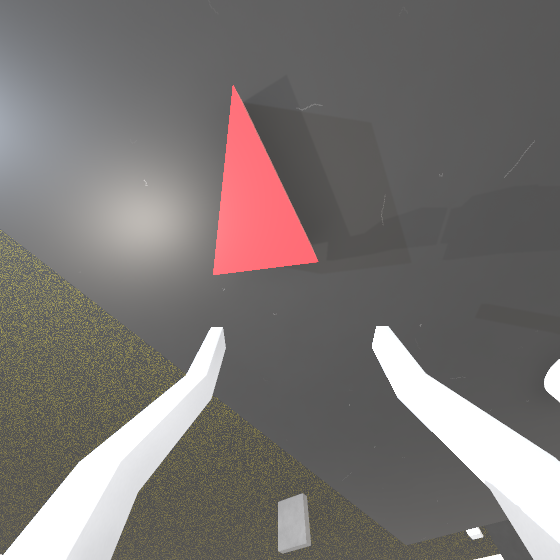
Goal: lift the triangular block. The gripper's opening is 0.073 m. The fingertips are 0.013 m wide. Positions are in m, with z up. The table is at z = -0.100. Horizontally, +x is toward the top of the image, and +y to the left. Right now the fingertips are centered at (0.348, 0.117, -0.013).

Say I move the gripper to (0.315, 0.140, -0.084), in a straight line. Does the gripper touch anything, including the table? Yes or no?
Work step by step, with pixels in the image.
Path of the gripper's tip: (299, 337) to (262, 311)
Height above the table: 0.087 m to 0.016 m
Nothing is in the way.
Answer: No
